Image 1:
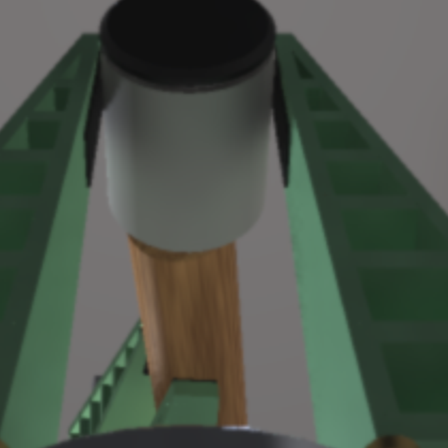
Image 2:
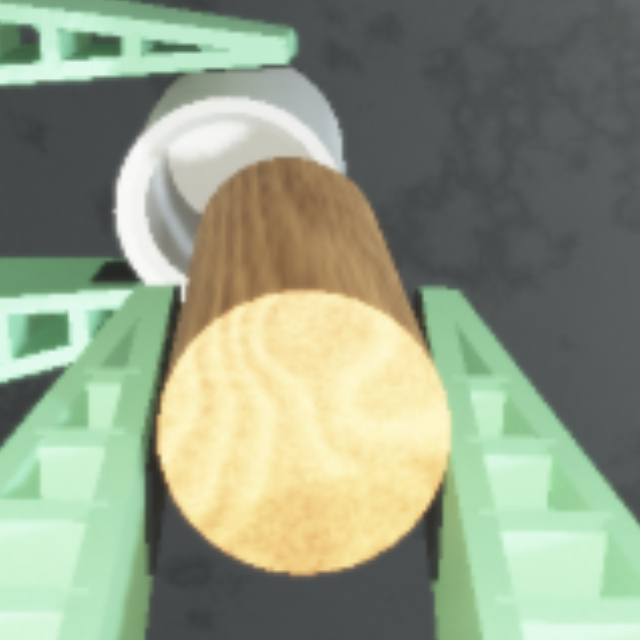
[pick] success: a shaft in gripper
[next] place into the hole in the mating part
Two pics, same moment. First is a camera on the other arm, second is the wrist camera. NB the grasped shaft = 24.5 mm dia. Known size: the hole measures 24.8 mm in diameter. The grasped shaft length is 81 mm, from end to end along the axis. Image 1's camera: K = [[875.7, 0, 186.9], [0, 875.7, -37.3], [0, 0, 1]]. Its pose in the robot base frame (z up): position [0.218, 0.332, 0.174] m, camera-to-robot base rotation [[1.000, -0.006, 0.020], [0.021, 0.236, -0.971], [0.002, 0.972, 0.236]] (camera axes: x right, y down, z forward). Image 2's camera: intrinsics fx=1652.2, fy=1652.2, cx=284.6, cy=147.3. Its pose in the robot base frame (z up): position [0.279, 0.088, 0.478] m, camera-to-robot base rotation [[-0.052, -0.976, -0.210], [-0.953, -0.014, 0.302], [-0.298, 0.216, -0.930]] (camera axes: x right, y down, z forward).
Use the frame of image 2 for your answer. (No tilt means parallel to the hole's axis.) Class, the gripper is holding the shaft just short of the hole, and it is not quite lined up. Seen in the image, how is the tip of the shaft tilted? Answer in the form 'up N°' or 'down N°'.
down 5°

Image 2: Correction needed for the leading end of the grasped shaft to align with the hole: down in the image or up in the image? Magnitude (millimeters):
0.9 mm up

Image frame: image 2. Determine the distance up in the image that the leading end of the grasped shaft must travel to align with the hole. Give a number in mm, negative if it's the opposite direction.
0.9

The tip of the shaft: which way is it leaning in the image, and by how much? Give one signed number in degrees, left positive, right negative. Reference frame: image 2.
2°

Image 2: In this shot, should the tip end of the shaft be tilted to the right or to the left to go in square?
It should be tilted to the right.

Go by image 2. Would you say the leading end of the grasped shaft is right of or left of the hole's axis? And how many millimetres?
8.6 mm right

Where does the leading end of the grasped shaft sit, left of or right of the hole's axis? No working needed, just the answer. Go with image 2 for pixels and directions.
Right

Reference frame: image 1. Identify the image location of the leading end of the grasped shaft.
[179, 217]

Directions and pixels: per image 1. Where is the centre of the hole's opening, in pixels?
[186, 191]

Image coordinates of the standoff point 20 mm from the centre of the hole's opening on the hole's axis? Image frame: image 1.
[186, 258]

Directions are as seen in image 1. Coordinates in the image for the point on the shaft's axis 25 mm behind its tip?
[187, 288]

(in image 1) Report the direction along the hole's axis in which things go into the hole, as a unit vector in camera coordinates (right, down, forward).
[0.00, -0.87, -0.49]

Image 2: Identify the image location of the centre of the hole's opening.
[230, 210]

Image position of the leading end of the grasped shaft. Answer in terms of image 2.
[287, 248]

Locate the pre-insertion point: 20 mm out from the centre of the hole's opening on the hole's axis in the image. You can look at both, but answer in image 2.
[221, 248]

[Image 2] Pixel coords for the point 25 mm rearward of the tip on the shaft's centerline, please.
[291, 288]

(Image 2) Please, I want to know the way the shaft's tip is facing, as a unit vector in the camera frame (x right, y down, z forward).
[-0.02, -0.13, 0.99]

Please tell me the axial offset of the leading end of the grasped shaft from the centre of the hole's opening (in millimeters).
16.3

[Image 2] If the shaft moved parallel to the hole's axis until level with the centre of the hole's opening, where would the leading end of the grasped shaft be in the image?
[290, 217]

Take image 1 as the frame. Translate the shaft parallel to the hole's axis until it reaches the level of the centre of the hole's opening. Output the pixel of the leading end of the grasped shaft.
[179, 162]
